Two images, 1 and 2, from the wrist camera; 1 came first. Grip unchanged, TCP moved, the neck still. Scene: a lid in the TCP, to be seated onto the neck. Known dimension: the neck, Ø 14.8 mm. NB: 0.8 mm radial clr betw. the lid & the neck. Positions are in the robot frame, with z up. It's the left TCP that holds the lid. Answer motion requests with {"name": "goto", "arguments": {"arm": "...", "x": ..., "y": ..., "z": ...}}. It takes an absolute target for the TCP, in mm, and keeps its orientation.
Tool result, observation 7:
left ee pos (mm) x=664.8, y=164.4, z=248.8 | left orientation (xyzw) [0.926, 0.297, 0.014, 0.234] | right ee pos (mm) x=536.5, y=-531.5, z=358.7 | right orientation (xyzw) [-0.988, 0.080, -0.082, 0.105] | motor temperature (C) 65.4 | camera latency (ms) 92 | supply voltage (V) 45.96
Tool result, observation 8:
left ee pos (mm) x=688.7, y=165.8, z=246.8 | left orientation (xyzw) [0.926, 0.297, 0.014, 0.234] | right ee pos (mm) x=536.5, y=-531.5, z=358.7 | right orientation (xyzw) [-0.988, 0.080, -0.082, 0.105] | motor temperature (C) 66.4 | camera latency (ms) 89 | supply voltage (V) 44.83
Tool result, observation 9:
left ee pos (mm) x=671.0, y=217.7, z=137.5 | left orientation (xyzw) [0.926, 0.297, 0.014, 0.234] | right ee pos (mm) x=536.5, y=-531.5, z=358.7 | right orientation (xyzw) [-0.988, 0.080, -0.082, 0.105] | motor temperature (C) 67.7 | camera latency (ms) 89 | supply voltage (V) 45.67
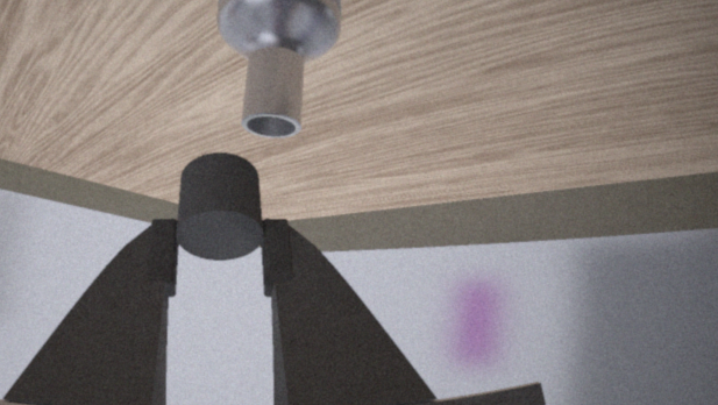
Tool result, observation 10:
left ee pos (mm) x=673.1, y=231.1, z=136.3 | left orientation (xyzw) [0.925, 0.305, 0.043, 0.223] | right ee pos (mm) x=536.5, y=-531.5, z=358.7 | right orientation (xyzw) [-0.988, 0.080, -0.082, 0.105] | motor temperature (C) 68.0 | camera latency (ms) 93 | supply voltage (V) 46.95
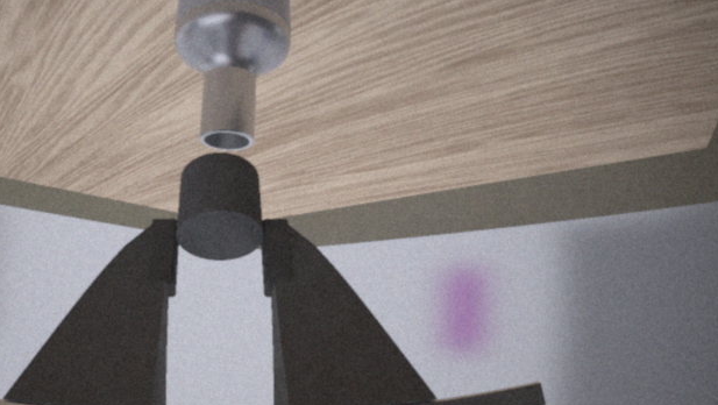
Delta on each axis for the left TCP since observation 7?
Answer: x=8.3, y=66.7, z=-112.5
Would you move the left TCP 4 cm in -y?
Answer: {"name": "goto", "arguments": {"arm": "left", "x": 673.1, "y": 191.1, "z": 136.3}}
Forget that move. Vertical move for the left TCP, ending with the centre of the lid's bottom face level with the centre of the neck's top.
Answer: {"name": "goto", "arguments": {"arm": "left", "x": 673.1, "y": 231.1, "z": 125.5}}
